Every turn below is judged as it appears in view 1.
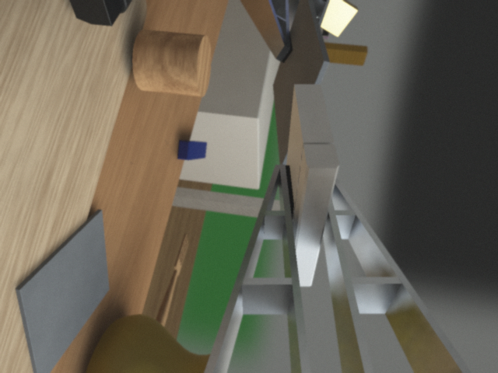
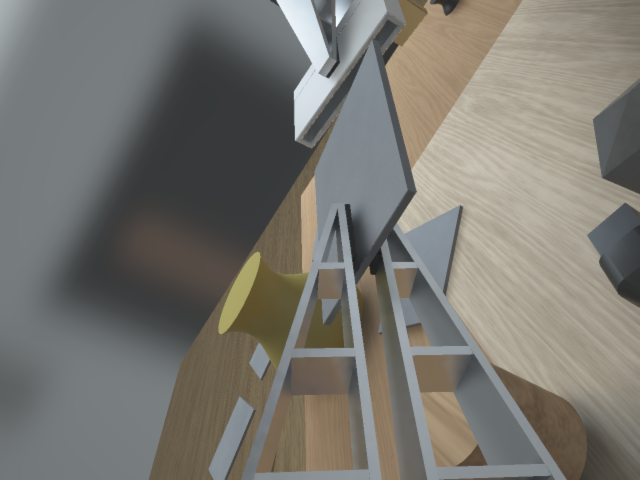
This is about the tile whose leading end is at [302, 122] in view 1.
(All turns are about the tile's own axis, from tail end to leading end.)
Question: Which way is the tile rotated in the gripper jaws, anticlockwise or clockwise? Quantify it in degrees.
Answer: 17° anticlockwise

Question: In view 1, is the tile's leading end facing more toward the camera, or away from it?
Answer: Toward

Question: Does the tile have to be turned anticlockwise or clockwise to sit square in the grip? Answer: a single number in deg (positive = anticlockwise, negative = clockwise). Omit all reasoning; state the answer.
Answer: -17
